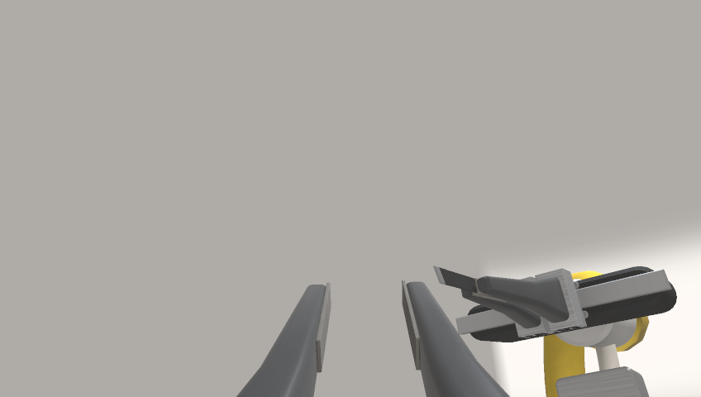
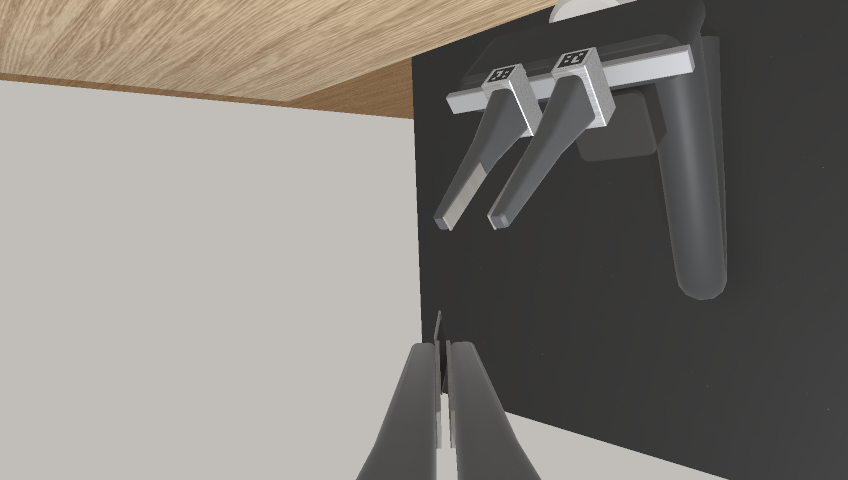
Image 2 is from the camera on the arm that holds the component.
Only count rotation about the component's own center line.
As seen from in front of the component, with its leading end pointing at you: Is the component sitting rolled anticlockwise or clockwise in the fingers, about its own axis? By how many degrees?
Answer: 12° anticlockwise

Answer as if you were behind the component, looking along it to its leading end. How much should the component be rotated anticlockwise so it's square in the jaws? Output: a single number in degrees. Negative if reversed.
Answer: 12
